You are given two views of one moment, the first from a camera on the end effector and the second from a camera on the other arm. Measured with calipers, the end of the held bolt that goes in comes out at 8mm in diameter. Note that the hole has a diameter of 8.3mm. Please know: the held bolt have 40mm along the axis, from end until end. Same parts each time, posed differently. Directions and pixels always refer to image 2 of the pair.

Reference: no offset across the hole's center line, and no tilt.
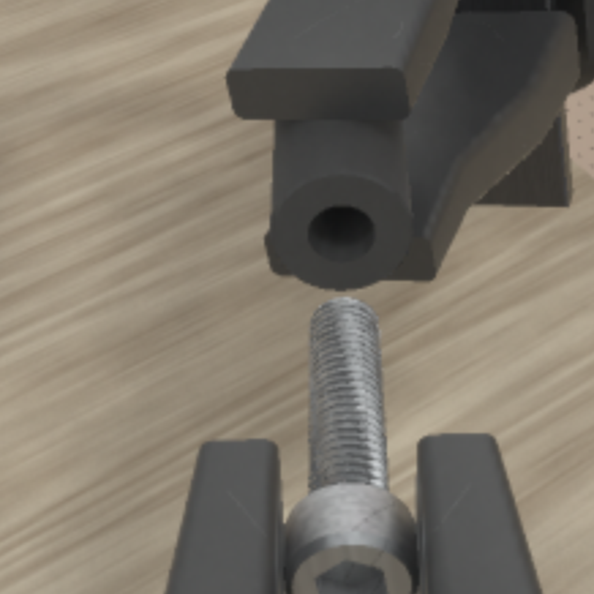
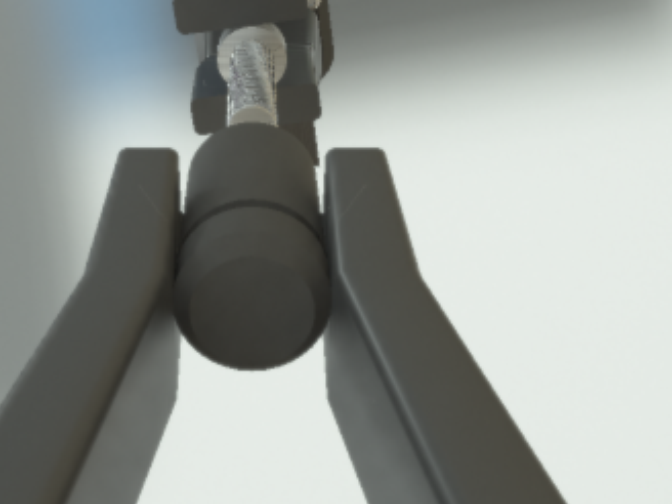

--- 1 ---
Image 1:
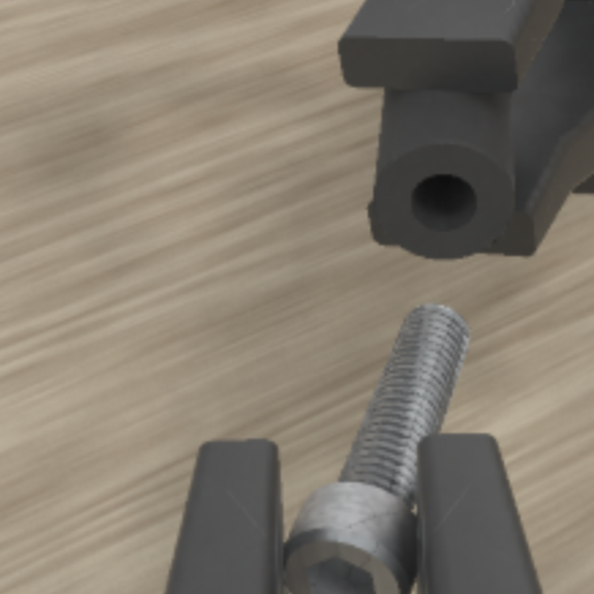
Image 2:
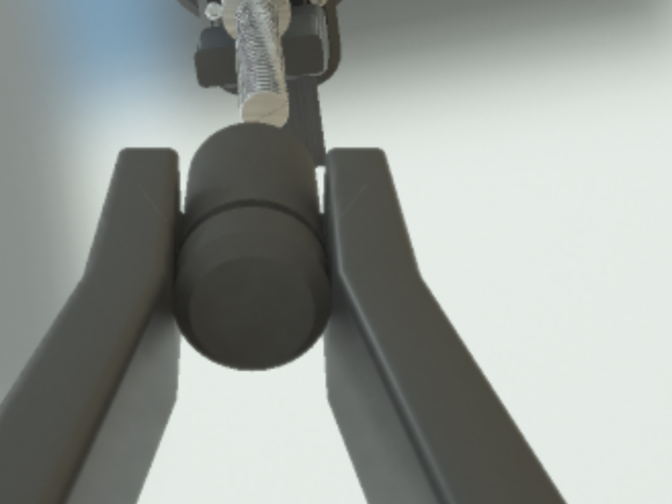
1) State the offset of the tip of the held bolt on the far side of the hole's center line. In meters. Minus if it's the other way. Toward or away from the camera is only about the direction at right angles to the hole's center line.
-0.001
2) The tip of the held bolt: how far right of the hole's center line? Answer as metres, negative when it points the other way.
0.002
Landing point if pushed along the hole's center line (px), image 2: [266, 176]
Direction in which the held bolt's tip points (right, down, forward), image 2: [0.03, 0.51, -0.86]
